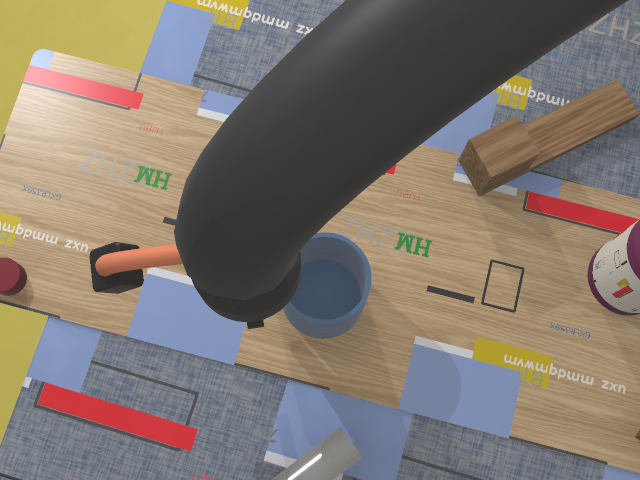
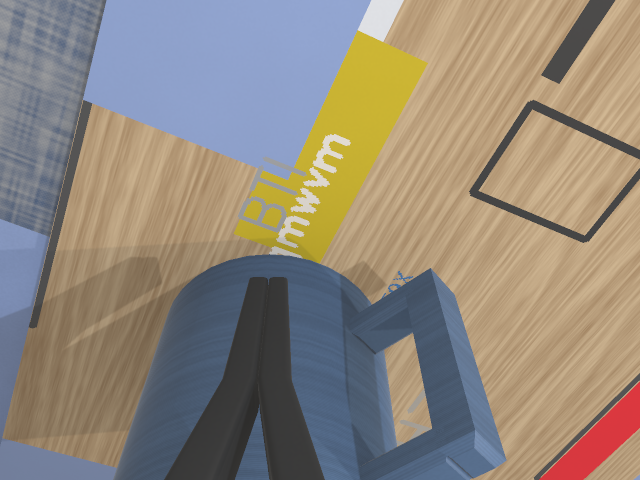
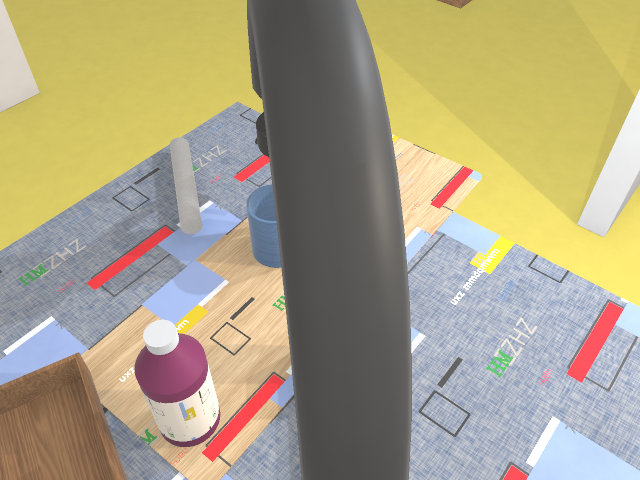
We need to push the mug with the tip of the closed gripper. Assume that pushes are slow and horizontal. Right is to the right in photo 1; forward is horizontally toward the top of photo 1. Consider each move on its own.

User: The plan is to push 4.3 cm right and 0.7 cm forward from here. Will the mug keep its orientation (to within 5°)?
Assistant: Yes

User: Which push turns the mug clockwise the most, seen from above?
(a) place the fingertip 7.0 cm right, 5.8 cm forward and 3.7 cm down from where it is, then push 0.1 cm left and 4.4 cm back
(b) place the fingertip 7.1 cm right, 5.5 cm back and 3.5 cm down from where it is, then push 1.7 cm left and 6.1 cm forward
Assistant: (a)

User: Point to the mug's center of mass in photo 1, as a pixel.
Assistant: (318, 284)

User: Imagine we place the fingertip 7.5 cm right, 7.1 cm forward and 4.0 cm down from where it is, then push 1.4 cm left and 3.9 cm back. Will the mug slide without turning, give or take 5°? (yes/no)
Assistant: yes
